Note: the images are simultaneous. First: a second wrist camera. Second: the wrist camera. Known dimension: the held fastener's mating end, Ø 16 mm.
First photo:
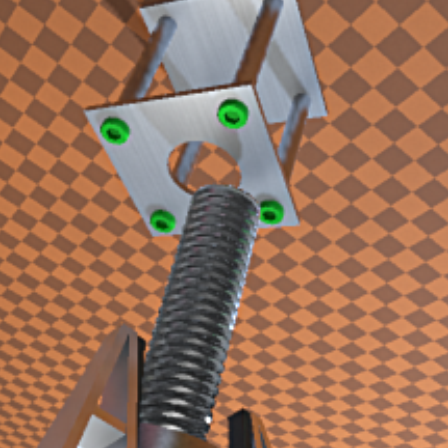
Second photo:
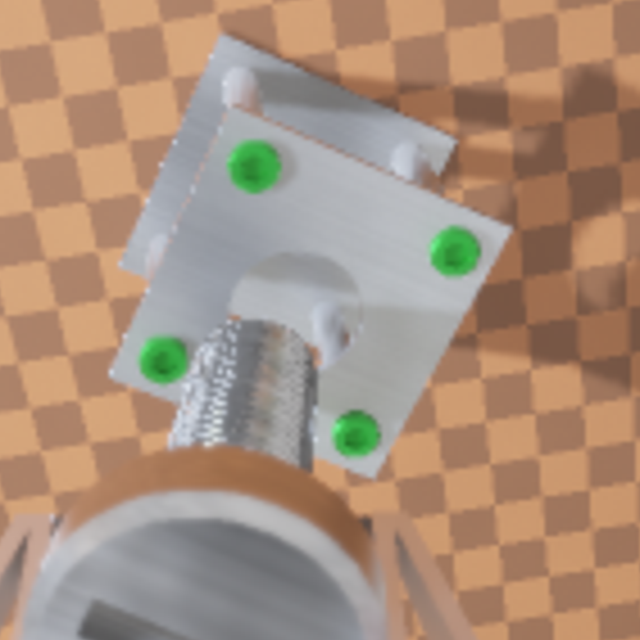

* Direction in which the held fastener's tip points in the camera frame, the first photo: [0.21, -0.87, 0.45]
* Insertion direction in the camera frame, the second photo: [-0.06, -0.46, 0.89]
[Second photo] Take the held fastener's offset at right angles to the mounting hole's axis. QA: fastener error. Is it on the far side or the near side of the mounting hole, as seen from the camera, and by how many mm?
Far side, 3.7 mm
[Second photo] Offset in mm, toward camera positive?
-3.7 mm
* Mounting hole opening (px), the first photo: (204, 171)
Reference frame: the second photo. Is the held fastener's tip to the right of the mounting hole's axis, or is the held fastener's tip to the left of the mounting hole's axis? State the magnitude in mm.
6.3 mm left
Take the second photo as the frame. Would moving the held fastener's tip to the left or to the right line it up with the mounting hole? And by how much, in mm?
6.3 mm right
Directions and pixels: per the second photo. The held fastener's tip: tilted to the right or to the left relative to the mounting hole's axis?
Right
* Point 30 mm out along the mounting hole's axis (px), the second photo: (316, 416)
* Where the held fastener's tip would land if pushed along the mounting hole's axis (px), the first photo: (235, 179)
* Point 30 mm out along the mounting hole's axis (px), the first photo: (167, 269)
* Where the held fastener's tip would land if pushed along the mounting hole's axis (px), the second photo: (251, 348)
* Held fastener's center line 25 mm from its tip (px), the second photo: (240, 453)
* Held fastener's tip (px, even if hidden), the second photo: (255, 374)
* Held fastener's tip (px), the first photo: (226, 205)
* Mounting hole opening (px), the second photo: (296, 314)
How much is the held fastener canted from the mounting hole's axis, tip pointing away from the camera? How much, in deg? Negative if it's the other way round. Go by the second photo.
5
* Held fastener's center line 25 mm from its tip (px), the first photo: (201, 301)
